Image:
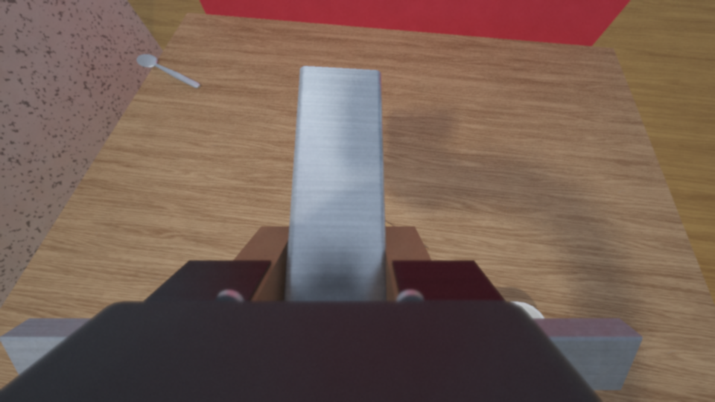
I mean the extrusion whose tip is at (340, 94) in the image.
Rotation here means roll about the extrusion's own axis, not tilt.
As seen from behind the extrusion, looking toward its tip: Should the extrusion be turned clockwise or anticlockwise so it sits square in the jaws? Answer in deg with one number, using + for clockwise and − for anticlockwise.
-4

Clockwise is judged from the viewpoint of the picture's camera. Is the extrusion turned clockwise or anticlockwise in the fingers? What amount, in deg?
4° clockwise

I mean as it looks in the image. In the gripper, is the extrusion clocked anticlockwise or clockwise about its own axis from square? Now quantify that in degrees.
4° clockwise
